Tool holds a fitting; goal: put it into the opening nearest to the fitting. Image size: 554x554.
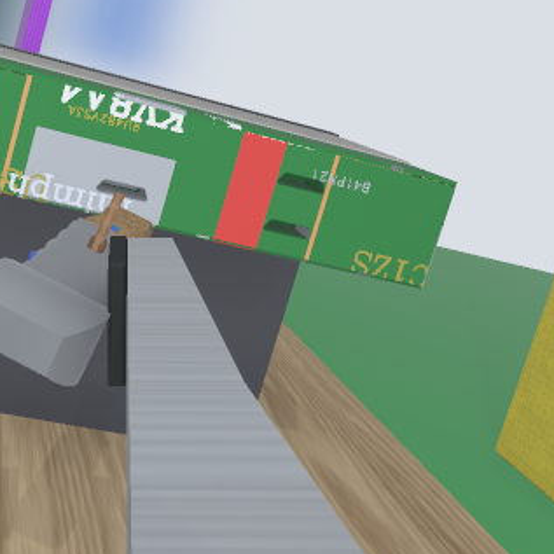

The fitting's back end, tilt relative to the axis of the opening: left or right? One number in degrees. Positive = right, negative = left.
-20
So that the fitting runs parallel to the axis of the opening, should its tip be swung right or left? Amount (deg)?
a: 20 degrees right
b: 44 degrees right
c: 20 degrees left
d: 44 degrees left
c
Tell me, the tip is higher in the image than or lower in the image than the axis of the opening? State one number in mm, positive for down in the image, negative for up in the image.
+2.3
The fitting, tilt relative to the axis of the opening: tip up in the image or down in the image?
Down
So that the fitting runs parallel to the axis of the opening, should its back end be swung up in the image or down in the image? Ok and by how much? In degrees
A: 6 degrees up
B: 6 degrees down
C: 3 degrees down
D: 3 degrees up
C
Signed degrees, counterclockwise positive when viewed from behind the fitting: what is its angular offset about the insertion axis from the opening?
-9
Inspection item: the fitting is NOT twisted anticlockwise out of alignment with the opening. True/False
True
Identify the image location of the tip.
(130, 216)
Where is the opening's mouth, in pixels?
(123, 190)
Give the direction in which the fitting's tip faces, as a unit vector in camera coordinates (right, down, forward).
[0.18, -0.12, 0.98]
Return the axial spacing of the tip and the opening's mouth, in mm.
13.6
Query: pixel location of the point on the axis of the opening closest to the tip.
(133, 205)
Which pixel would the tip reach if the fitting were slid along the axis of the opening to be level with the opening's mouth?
(120, 200)
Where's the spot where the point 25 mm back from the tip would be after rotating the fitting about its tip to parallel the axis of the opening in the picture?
(154, 254)
